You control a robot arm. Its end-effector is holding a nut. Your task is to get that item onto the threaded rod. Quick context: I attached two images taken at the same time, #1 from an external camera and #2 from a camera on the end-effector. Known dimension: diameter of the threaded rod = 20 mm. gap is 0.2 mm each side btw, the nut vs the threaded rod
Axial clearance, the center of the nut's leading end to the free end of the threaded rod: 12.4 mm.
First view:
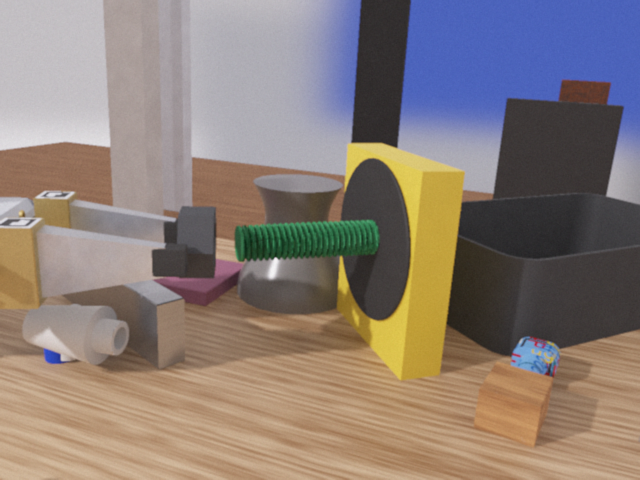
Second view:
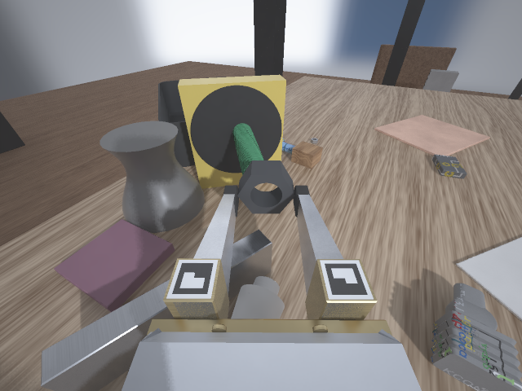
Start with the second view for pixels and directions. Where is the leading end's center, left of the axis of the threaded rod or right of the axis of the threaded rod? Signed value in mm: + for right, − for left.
5.6
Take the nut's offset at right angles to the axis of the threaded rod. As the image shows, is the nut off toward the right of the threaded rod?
Yes
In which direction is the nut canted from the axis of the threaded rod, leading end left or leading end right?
right
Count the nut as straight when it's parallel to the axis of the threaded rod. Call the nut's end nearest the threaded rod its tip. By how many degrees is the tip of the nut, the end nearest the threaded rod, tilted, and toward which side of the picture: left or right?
11° to the right
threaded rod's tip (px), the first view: (237, 243)
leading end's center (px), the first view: (215, 242)
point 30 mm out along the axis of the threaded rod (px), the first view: (178, 246)
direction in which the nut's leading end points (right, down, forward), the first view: [0.99, 0.01, 0.14]
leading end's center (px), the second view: (266, 180)
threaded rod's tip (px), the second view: (255, 174)
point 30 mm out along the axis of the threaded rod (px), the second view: (264, 200)
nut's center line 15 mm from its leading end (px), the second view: (266, 193)
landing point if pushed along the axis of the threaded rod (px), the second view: (262, 170)
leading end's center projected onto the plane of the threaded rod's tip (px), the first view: (239, 241)
